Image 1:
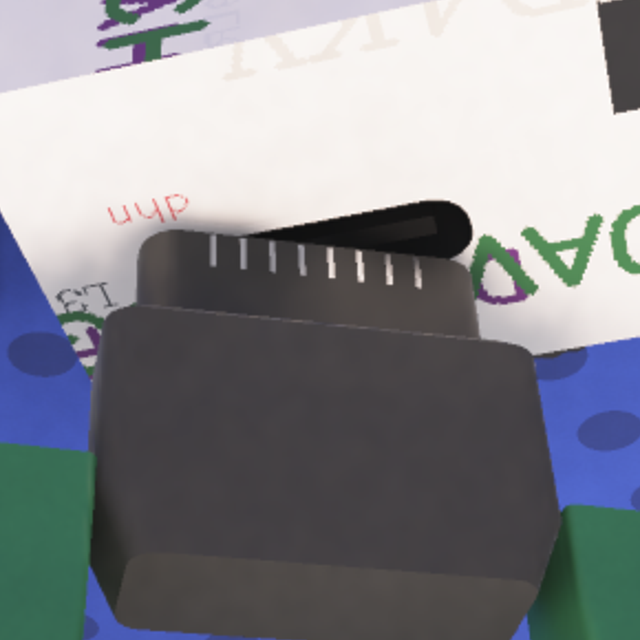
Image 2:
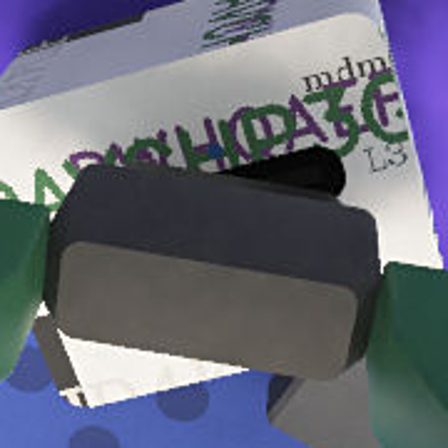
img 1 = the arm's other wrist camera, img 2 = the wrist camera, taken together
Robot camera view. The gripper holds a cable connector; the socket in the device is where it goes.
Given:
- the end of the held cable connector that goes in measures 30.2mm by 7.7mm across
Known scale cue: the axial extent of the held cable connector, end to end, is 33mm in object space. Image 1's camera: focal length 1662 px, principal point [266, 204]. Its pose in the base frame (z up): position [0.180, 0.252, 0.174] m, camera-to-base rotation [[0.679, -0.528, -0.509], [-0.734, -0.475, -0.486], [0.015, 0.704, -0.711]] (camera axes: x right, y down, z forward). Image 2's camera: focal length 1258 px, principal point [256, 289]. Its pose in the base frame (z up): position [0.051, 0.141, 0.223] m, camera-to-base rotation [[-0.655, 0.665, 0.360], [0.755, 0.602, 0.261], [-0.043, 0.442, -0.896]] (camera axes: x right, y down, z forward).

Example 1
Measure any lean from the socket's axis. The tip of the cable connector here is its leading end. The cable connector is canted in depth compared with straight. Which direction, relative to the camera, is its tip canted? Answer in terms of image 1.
Toward the camera

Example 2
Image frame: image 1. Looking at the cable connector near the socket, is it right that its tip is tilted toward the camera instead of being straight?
Yes

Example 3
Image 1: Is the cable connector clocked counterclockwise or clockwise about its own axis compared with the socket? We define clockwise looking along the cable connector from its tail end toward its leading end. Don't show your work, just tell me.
clockwise

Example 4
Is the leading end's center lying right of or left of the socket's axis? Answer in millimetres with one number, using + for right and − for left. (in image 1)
0

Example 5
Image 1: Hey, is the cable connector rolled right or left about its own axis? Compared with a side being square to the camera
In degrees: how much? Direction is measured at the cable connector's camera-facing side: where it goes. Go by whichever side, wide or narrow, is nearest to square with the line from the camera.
14° right

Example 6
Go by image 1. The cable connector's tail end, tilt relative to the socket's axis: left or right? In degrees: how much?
1° right

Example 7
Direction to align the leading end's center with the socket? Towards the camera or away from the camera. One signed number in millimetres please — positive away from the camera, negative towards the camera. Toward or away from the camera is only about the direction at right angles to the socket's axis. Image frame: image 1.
0
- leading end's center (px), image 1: [306, 270]
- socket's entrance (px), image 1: [304, 256]
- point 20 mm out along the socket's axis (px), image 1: [311, 433]
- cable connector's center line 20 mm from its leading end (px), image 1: [316, 457]
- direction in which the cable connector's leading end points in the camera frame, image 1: [-0.03, -0.73, 0.68]
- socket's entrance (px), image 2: [231, 197]
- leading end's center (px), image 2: [229, 203]
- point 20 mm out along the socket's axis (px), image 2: [220, 262]
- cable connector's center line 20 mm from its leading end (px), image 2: [216, 263]
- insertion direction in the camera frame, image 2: [0.04, -0.44, 0.90]
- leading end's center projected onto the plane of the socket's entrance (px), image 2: [230, 198]
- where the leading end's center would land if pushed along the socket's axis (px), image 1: [305, 255]

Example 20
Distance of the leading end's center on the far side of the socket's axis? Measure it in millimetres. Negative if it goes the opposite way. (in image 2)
0

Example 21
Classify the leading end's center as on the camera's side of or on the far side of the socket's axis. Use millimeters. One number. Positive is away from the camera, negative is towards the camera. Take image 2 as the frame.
0
